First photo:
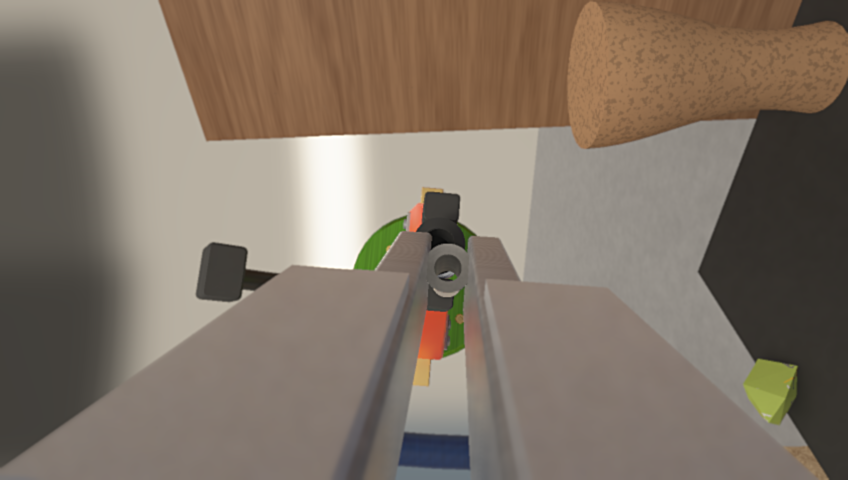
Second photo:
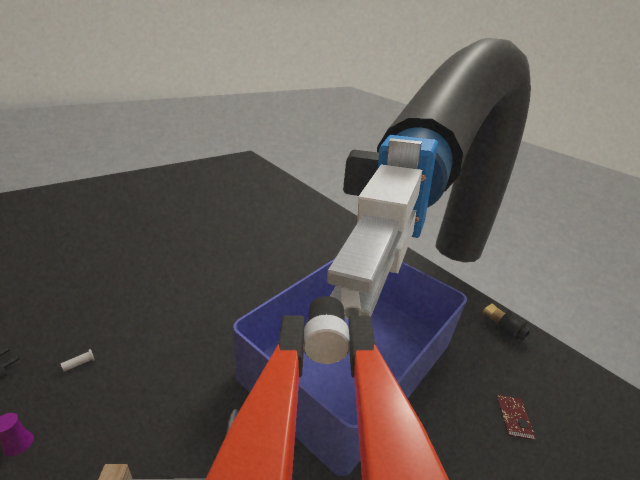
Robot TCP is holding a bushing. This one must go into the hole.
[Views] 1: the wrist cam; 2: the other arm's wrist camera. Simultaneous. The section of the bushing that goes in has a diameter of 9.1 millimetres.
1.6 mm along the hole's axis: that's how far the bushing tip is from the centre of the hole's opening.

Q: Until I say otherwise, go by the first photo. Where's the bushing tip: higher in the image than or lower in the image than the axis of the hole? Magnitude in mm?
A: lower, 12.3 mm
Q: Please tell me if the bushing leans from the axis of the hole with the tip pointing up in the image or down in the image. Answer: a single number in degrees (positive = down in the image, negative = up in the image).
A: 1
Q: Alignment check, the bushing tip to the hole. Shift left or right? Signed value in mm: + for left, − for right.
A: 2.2
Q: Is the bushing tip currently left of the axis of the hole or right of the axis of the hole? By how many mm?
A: right, 2.2 mm
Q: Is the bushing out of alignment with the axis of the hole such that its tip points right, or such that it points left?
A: right
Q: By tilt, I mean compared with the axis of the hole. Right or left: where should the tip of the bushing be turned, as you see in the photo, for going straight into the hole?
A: left
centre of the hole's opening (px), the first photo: (439, 243)
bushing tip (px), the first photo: (446, 282)
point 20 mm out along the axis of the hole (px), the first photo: (444, 229)
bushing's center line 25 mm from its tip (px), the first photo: (447, 269)
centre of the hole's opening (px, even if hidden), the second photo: (326, 310)
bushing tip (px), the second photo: (352, 313)
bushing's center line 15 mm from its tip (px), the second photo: (349, 292)
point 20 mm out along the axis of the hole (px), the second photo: (326, 284)
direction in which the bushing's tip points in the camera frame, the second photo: [0.00, 0.55, -0.84]
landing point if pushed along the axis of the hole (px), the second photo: (352, 315)
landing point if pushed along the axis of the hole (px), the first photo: (446, 282)
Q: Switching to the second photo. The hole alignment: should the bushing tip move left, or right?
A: left
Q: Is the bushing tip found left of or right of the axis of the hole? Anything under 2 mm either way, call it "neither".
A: right
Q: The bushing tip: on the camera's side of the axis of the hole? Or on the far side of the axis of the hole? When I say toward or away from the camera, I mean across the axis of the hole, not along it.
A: far side
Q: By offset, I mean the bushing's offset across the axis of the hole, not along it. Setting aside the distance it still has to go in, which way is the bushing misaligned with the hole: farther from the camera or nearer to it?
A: Farther
